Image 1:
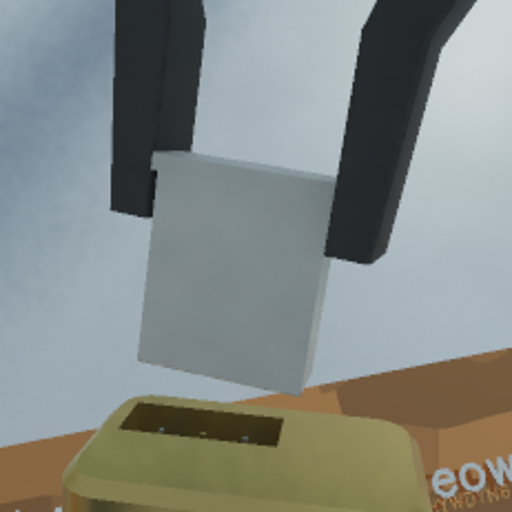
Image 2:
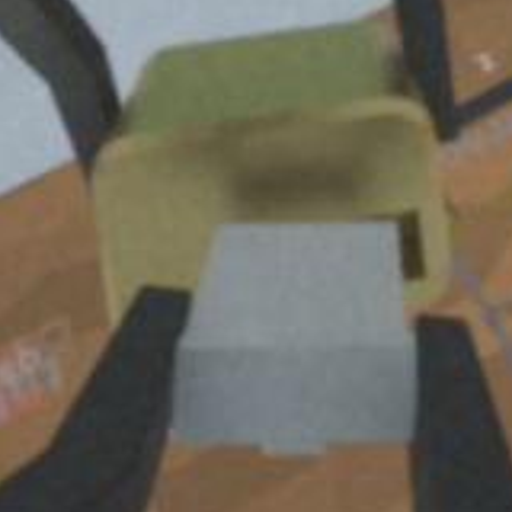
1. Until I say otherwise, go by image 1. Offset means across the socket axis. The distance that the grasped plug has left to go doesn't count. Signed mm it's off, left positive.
-2.6 mm

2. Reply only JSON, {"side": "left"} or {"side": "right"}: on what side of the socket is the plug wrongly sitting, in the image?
{"side": "right"}

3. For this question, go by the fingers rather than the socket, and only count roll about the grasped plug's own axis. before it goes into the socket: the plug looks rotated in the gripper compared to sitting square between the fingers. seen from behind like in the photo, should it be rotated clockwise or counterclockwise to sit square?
clockwise

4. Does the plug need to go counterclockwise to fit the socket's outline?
Yes

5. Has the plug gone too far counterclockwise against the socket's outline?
No

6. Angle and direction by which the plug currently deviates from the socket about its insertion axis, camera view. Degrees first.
6.0° clockwise

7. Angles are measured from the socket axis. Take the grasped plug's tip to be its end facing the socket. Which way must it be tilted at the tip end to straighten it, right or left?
right

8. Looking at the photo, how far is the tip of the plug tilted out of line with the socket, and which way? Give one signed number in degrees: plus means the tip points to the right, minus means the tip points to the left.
-4.4°

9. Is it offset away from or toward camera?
Toward
